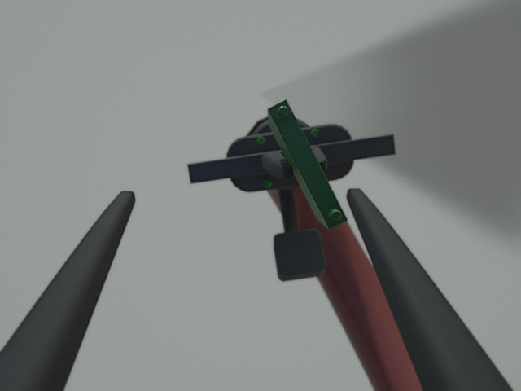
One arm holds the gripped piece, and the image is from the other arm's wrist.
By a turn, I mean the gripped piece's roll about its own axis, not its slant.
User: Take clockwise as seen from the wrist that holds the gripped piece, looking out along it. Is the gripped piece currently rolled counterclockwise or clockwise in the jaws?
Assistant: Clockwise
